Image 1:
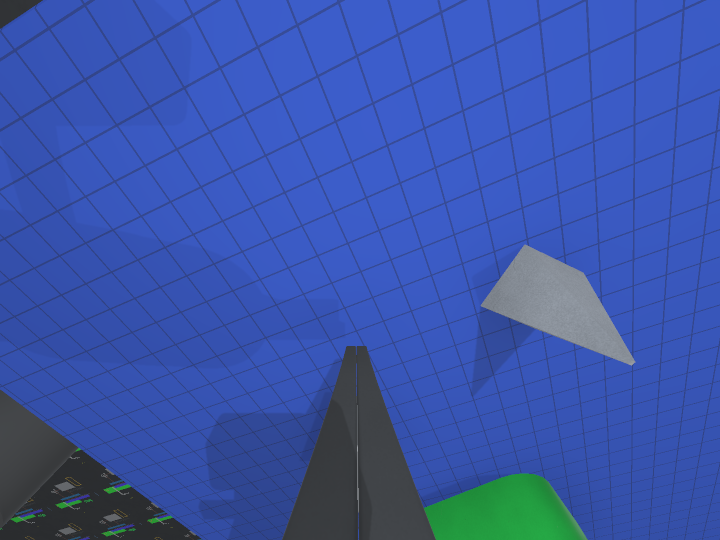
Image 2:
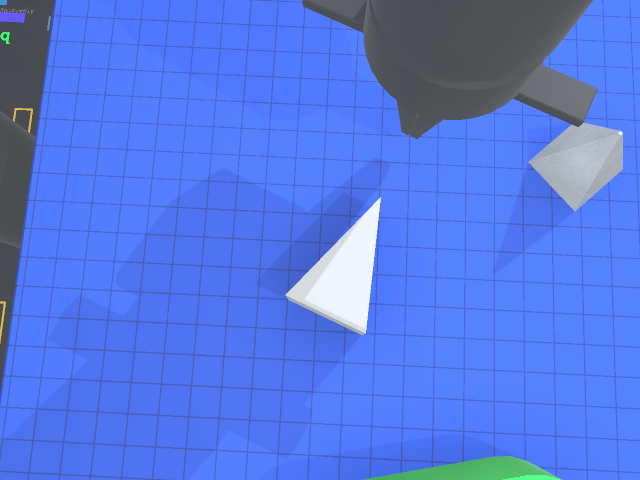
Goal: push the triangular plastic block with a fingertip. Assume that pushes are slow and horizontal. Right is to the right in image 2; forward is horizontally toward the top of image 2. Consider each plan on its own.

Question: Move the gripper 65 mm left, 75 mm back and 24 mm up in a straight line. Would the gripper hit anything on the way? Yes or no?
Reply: No

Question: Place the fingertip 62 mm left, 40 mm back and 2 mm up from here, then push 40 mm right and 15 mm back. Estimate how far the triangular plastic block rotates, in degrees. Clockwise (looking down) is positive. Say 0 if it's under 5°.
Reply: 24

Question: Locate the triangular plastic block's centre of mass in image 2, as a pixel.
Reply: (343, 277)

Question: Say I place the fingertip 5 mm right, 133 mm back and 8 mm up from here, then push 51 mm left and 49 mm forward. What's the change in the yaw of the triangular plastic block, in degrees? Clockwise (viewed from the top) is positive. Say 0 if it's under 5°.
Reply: 40

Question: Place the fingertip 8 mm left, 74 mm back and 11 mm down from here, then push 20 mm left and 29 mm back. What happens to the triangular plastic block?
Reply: It slides, and turns clockwise by about 15° (seen from above).

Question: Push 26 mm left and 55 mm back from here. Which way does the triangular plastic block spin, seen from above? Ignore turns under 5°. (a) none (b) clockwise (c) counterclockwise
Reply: a

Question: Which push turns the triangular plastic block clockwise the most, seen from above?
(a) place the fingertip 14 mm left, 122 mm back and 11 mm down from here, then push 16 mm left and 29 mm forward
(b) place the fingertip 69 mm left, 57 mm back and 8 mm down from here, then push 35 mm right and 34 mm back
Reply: (a)

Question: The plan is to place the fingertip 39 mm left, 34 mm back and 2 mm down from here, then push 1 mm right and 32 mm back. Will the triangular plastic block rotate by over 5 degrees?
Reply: Yes

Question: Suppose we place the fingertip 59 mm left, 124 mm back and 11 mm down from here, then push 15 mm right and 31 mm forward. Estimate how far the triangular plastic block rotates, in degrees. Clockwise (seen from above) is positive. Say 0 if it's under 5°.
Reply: 0

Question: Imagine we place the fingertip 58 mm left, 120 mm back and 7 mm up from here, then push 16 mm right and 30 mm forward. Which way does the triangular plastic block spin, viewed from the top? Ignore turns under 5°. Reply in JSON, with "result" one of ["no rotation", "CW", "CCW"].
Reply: {"result": "no rotation"}

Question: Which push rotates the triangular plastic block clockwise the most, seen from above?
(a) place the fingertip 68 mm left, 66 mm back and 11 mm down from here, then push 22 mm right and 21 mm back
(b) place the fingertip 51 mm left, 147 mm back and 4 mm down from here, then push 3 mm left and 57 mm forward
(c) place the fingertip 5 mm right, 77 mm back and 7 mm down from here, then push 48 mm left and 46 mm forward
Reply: (b)

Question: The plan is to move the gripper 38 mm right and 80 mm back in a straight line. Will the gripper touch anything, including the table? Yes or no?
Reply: No
